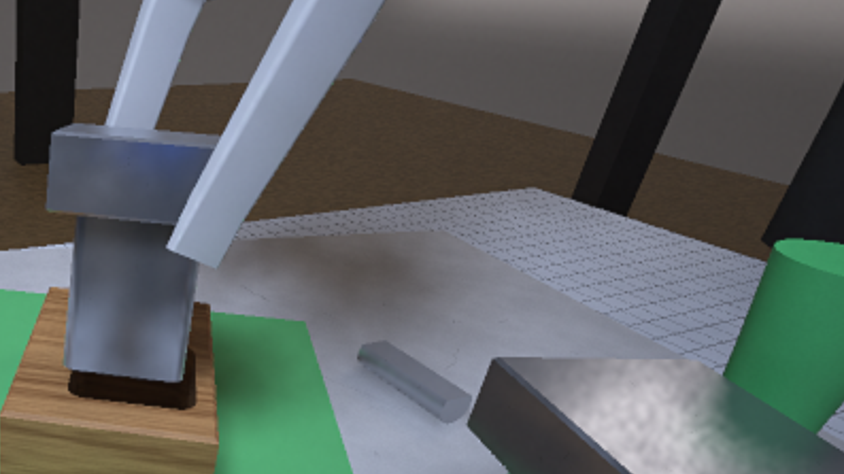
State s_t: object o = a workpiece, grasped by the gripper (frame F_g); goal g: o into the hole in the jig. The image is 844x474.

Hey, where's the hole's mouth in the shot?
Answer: [134, 369]

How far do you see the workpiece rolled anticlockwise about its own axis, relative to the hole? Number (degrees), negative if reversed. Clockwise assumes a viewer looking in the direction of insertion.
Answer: 1

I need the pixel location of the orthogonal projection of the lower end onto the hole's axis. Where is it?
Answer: [135, 357]

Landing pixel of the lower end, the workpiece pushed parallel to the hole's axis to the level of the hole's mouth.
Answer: [122, 368]

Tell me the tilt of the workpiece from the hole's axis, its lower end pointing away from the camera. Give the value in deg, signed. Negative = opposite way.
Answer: -10

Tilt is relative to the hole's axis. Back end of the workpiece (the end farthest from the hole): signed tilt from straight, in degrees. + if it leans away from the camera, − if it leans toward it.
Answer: 10°

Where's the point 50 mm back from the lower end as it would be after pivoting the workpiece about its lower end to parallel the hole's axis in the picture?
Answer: [137, 222]

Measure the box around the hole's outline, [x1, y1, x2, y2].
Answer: [65, 334, 196, 412]

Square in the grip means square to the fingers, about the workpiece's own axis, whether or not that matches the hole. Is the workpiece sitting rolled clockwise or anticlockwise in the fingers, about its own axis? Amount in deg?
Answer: Clockwise, 26 deg

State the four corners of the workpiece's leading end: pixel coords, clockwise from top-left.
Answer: [75, 333], [177, 345], [180, 384], [63, 369]

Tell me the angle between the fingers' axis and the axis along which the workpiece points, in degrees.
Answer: 19 deg
